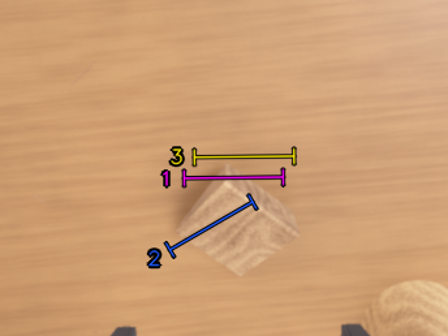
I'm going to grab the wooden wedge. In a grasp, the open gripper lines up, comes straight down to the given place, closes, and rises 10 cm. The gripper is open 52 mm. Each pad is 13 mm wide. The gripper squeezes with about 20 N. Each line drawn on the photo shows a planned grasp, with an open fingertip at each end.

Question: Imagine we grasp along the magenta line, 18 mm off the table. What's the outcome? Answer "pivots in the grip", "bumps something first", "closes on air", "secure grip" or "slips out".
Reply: slips out
